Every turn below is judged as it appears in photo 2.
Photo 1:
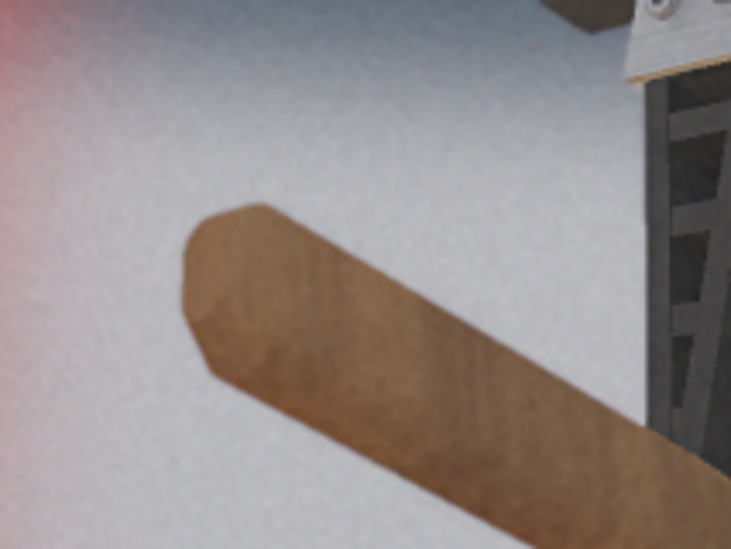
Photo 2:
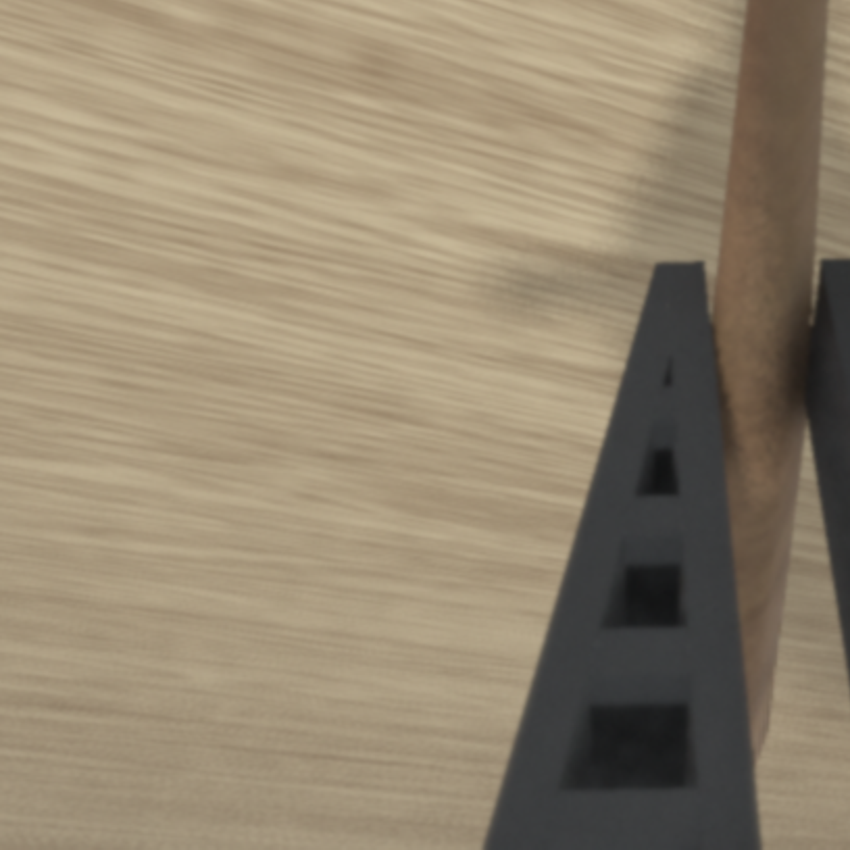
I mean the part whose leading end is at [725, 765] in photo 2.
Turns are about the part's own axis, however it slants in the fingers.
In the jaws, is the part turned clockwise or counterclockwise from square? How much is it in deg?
Clockwise, 22°
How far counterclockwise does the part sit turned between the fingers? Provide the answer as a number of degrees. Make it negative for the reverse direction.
-22
